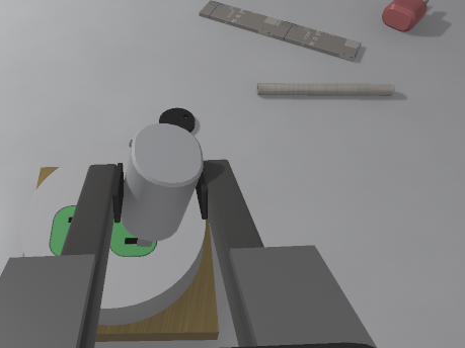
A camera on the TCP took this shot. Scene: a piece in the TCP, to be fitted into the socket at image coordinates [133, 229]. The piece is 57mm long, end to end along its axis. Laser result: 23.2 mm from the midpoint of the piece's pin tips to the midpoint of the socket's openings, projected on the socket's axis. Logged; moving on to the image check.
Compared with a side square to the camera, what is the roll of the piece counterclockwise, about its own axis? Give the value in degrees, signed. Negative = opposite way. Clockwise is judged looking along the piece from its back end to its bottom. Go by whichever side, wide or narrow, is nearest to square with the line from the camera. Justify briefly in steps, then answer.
Across its bottom, its midline runs from [136, 232] to [150, 232]
Square to the camera, that would run from [136, 230] to [150, 234]
So it's rolled about 15° counterclockwise
Answer: 15

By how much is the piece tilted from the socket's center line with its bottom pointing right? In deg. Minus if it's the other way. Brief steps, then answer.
Bottom at [143, 232]
50 mm back along its center line: [164, 163]
If it were straight, that would be at [136, 162]
The difference has a component of 27.9 px right
At about 2.79 px/mm, that's 27.9 / 2.79 = 10.0 mm
Its back end leans asin(10.0 / 50) = 12° that way, so its bottom points left
Answer: -12

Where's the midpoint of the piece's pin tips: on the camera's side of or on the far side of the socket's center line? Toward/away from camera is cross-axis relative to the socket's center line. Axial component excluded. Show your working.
Bottom at [143, 232], socket at [133, 229]
Gap along the axis ≈ 23.2 mm
Pushed straight in, it lands at [145, 256]
Its miss has a component of 28.7 px towards the camera
Scale that way ≈ 1.83 px/mm
Offset = 28.7 / 1.83 = 15.7 mm
Answer: Camera's side

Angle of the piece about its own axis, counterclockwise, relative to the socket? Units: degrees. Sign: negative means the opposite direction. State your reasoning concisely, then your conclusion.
Across its bottom, its midline runs from [136, 232] to [150, 232]
Matched to the socket, that would run from [136, 231] to [150, 233]
So it's rolled about 1° counterclockwise
Answer: 1

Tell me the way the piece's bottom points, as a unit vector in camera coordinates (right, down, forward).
[-0.18, 0.64, 0.75]

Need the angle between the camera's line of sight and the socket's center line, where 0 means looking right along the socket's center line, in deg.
30

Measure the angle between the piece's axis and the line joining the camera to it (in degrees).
31
